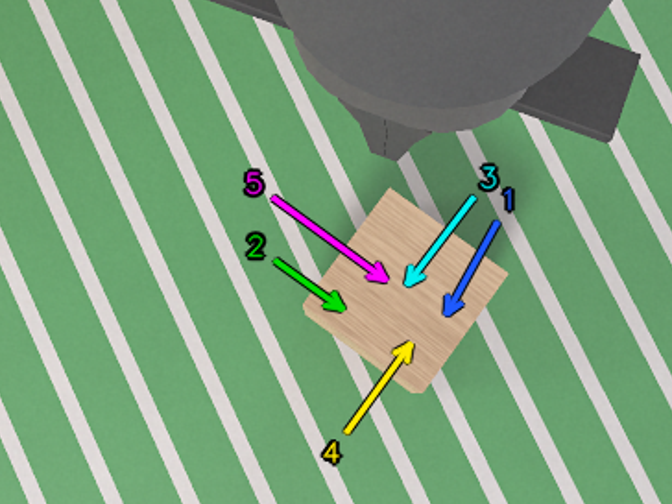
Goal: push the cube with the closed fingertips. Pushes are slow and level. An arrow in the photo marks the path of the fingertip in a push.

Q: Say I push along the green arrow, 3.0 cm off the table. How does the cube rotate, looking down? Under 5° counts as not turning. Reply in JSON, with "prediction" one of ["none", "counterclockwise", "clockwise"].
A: {"prediction": "counterclockwise"}
